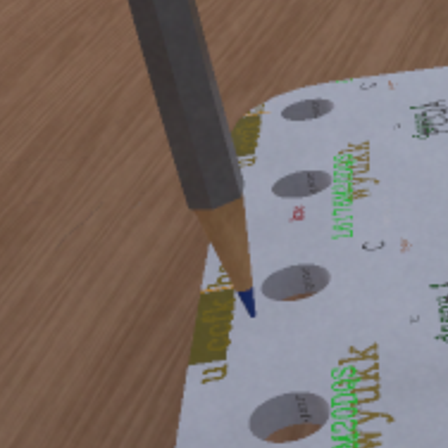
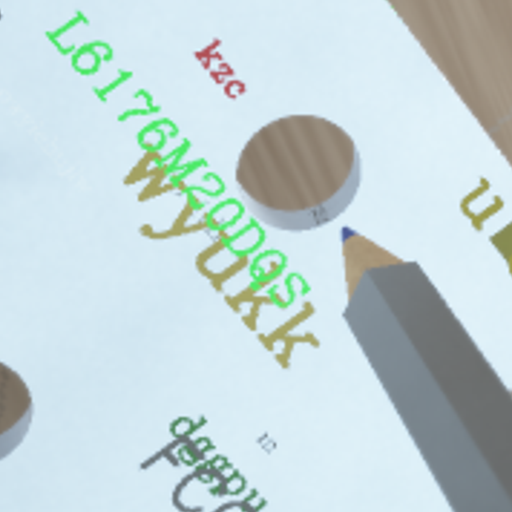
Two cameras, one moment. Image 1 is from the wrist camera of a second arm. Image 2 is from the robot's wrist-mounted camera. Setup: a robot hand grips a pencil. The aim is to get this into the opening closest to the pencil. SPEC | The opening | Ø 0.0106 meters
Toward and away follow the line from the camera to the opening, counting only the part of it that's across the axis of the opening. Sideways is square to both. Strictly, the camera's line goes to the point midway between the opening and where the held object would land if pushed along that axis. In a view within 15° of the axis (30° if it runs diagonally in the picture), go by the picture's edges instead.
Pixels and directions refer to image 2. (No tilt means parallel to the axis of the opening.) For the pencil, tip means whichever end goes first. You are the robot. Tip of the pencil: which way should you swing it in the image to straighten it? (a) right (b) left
a
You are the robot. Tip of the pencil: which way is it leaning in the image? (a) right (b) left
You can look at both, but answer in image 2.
b
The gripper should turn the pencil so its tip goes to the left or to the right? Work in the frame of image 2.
So the tip goes to the right.
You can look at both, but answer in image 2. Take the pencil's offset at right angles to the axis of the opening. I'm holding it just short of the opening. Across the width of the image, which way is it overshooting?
To the right.
